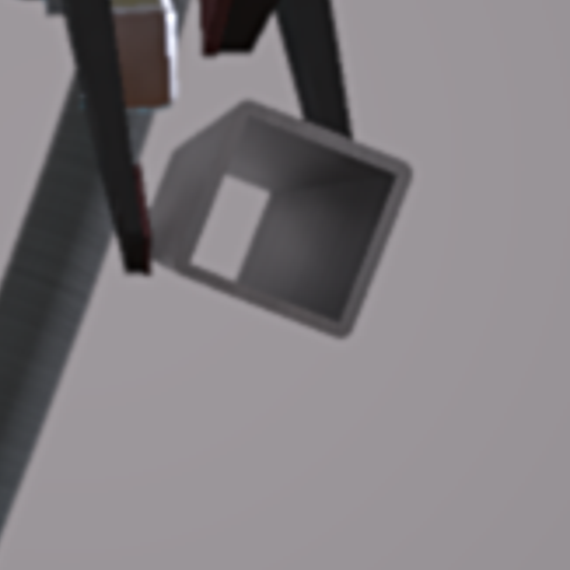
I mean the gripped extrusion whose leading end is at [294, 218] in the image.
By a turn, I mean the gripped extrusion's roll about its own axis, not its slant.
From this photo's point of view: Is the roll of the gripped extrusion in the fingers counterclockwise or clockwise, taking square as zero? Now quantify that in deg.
clockwise, 27°
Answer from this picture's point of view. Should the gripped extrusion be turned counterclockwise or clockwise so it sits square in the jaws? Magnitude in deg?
counterclockwise, 27°
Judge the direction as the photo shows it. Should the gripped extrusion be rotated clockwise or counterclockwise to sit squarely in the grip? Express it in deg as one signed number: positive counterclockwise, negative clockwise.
27
